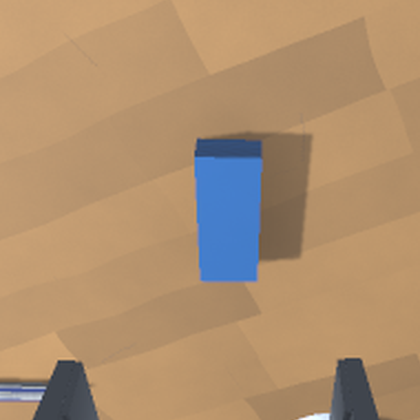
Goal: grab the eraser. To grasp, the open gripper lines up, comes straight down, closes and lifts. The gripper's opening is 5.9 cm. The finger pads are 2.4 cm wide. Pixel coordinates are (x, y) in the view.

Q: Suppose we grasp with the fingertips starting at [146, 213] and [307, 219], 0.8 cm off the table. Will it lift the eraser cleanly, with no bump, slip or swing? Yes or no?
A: Yes
